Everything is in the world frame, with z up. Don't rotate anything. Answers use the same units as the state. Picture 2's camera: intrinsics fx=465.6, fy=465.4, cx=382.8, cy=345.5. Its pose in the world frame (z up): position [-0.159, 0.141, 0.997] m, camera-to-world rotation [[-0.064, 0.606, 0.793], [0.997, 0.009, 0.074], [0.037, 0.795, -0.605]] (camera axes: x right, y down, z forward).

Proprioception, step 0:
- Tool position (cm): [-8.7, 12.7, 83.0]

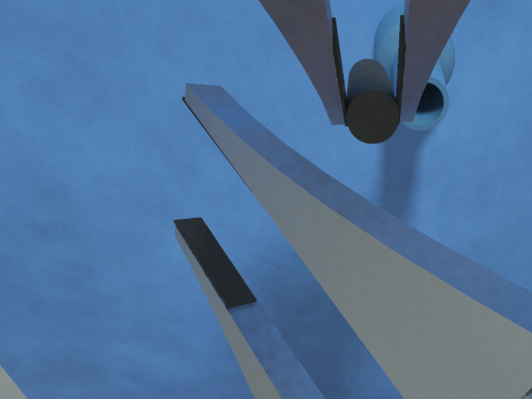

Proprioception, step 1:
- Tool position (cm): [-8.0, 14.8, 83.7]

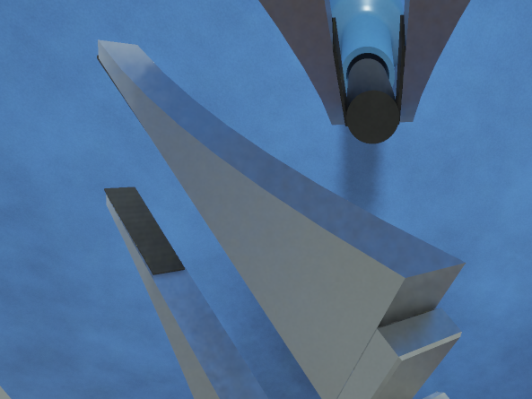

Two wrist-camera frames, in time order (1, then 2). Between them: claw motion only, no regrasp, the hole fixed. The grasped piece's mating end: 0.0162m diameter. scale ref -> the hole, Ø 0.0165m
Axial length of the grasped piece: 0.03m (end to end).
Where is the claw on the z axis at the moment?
83.7
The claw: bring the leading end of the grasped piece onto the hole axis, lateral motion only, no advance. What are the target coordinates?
[-7.7, 14.8, 83.7]
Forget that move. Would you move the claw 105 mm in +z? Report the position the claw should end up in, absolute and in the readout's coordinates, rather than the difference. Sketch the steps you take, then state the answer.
Now at [-8.0, 14.8, 83.7]
Move by [0.0, 0.0, 10.5]
x: -8.0 + 0.0 = -8.0
y: 14.8 + 0.0 = 14.8
z: 83.7 + 10.5 = 94.2
Answer: [-8.0, 14.8, 94.2]
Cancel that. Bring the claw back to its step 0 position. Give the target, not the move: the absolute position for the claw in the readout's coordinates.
[-8.7, 12.7, 83.0]
